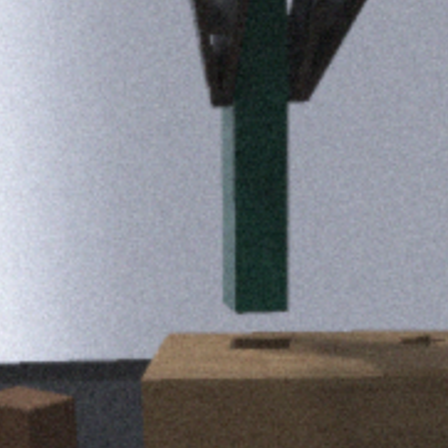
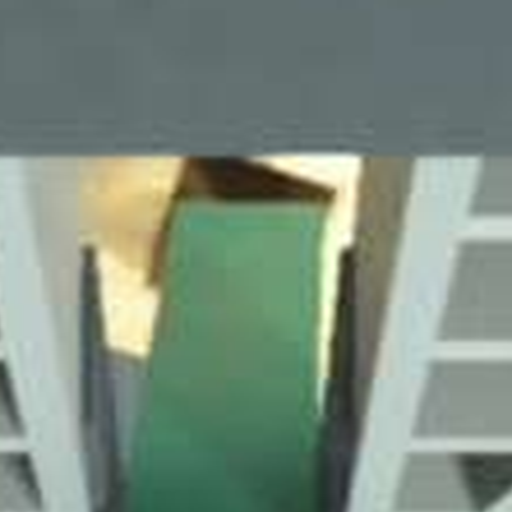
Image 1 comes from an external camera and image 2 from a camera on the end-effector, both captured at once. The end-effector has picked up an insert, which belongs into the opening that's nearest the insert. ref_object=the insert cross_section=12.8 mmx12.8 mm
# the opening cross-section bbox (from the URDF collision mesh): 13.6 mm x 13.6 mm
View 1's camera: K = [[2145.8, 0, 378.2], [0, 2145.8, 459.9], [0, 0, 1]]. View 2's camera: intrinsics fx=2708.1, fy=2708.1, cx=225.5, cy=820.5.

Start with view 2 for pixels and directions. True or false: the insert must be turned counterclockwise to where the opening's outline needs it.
False
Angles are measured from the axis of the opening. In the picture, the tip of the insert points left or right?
right
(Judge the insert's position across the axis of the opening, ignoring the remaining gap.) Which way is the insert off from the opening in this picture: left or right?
right
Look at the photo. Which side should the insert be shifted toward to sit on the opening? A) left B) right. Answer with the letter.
A
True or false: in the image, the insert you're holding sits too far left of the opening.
False
